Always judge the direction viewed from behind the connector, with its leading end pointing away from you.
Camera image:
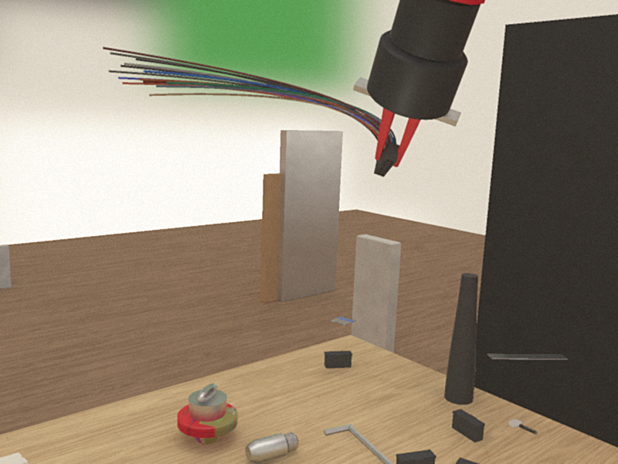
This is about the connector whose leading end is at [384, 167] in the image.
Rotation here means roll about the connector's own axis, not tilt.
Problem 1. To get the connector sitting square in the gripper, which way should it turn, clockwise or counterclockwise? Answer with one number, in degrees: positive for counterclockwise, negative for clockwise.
-14

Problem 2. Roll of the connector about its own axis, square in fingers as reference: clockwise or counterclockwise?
Counterclockwise
